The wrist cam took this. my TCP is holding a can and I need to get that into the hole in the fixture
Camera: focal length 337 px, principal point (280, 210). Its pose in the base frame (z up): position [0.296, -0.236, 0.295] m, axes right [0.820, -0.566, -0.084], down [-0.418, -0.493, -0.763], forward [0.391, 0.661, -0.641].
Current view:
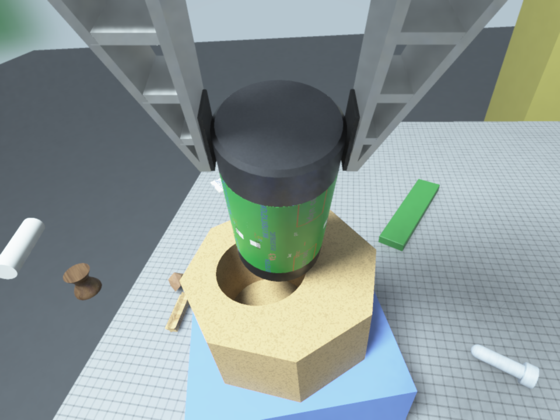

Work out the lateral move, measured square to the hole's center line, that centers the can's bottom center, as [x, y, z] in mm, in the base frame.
[-17.2, -3.4, 0.0]
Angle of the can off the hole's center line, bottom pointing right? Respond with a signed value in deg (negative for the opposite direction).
-2
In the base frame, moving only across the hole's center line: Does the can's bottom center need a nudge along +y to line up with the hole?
No
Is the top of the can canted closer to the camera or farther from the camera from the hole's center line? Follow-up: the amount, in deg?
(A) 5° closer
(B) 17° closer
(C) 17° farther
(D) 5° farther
B
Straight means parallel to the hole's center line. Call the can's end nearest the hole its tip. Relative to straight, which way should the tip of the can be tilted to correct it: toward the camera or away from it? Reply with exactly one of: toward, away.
toward
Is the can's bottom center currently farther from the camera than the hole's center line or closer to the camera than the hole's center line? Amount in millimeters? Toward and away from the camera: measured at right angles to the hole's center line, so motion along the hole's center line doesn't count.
10.8 mm farther
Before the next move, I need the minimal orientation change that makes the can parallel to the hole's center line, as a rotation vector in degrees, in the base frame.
[-17, 6, 0]
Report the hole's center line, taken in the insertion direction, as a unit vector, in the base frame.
[0.00, 0.00, -1.00]
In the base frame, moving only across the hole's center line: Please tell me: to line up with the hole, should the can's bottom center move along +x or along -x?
-x
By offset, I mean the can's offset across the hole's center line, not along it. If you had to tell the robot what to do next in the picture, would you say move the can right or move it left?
I'd say move it left.
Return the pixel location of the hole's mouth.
(261, 266)
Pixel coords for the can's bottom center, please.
(279, 243)
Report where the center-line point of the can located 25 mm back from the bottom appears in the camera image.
(278, 223)
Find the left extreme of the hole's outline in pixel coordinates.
(215, 273)
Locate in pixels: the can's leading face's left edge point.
(240, 248)
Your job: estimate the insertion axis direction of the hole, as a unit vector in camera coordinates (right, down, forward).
[0.08, 0.76, 0.64]
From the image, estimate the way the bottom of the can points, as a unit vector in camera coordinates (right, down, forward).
[0.00, 0.55, 0.84]
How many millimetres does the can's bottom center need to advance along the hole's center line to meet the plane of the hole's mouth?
7.9 mm
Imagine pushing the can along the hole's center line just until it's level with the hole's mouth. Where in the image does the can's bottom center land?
(280, 251)
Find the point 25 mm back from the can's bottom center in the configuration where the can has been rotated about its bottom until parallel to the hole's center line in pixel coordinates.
(275, 214)
